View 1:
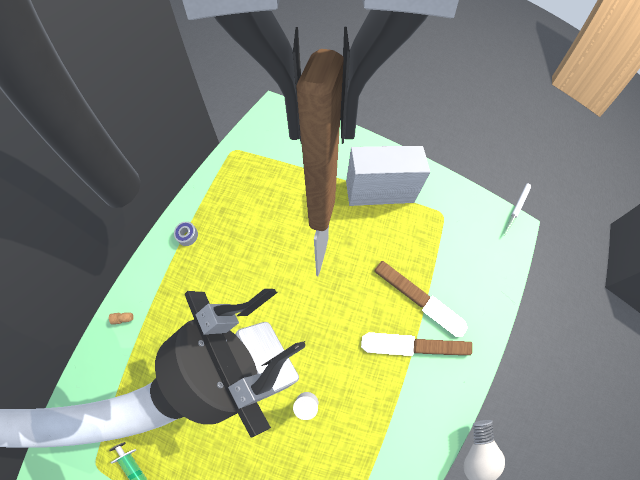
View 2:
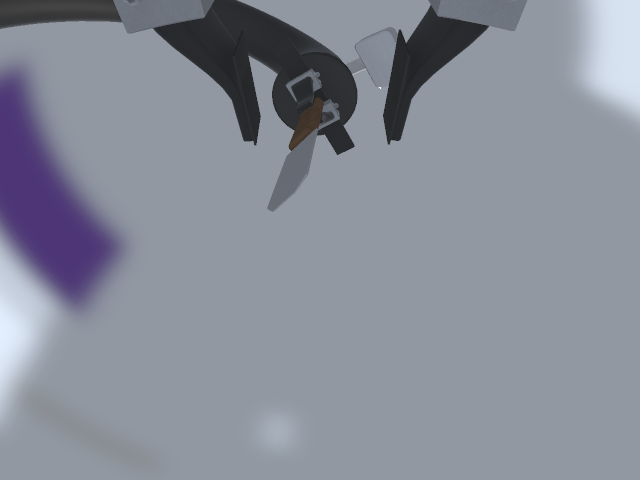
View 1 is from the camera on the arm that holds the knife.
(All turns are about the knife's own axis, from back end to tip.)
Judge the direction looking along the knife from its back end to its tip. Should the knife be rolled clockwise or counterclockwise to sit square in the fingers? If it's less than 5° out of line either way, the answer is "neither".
Counterclockwise
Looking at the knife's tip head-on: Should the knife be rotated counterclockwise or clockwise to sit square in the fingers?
Clockwise
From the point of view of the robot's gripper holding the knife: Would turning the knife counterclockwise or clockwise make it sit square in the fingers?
Counterclockwise
